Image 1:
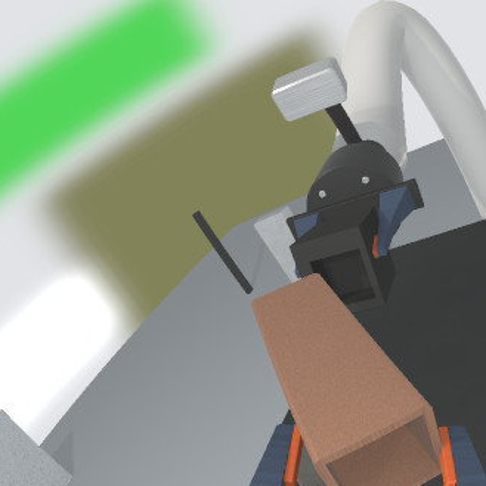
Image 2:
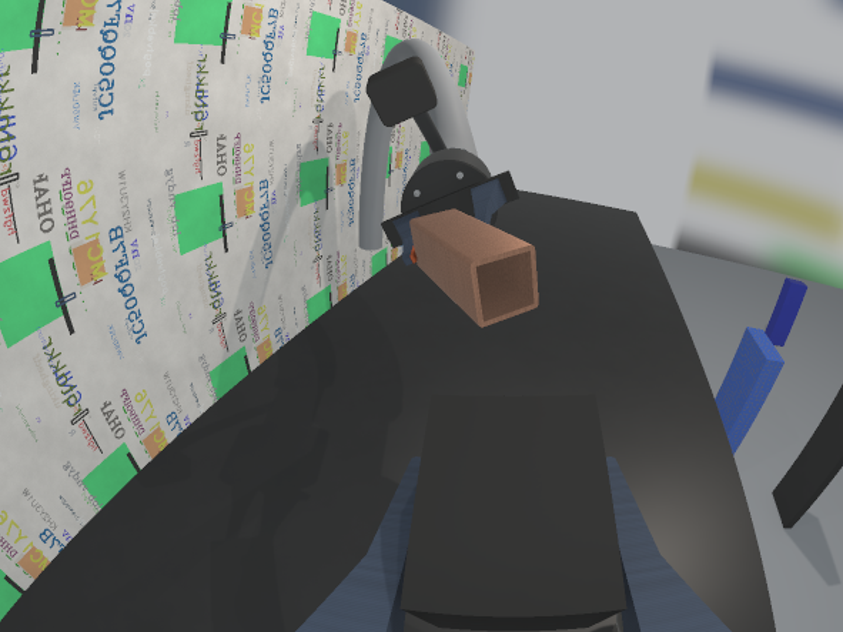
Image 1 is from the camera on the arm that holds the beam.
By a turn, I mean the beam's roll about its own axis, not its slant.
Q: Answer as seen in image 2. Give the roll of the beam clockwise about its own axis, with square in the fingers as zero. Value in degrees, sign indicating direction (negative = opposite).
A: 17
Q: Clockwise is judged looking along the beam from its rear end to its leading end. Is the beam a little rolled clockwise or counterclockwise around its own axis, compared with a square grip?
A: Counterclockwise
